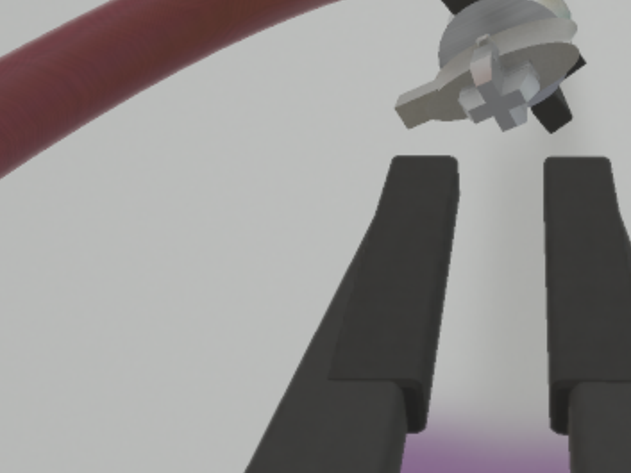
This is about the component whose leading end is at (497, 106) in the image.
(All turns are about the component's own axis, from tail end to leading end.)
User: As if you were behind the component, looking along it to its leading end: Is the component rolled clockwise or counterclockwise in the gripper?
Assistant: counterclockwise

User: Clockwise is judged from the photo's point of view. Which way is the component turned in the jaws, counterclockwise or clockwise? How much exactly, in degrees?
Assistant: clockwise, 10°

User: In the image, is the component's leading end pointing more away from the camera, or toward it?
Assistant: toward
